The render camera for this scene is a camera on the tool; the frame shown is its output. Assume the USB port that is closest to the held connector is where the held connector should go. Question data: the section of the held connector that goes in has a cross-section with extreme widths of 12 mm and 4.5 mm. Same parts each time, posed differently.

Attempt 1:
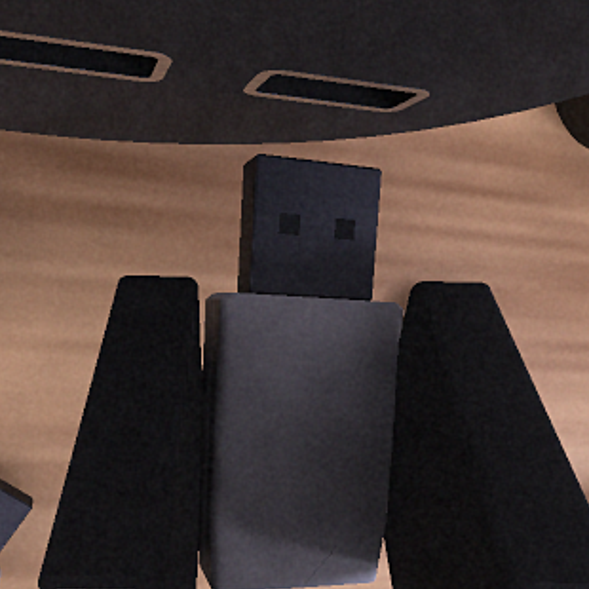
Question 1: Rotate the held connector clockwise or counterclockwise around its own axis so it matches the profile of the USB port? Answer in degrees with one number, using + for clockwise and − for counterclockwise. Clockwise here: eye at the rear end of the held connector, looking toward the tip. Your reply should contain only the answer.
1
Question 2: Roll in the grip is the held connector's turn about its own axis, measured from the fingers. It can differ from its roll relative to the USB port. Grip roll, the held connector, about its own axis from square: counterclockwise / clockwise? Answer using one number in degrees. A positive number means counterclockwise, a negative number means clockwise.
-15
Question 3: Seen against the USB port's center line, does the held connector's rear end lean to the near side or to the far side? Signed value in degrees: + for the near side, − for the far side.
2
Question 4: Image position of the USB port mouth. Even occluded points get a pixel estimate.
(335, 92)
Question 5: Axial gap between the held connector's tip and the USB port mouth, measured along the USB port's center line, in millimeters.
5 mm

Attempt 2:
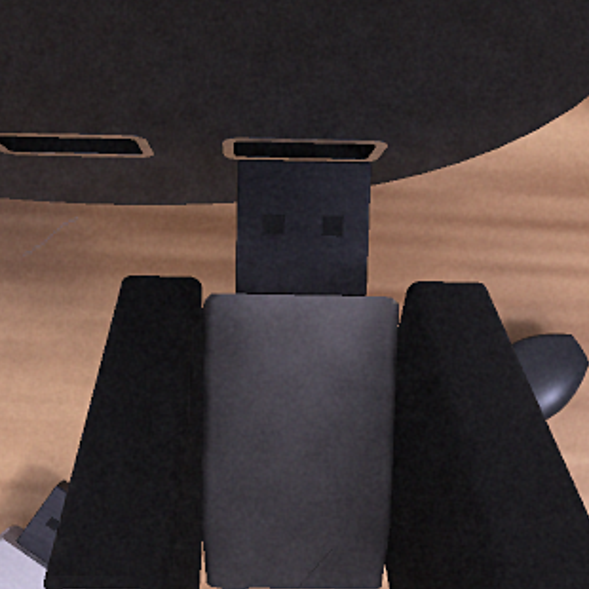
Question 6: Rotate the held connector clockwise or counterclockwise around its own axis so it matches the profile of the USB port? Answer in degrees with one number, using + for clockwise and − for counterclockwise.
0
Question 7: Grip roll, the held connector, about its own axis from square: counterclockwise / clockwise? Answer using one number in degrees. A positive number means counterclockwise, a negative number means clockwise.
0
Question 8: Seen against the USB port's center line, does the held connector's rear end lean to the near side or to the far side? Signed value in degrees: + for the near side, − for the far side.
0
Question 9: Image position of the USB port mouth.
(303, 150)
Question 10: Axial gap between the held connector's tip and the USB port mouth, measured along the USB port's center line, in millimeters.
1 mm
